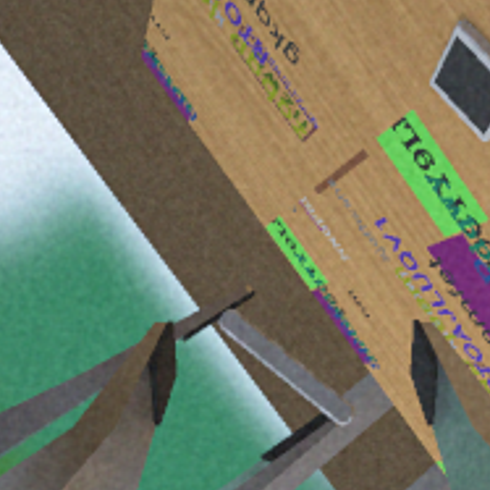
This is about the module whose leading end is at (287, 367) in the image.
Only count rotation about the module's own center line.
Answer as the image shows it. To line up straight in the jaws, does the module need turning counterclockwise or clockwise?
clockwise

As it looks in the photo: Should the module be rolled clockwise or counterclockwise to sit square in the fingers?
clockwise

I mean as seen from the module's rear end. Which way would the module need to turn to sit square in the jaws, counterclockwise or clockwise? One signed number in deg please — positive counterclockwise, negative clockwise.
+17
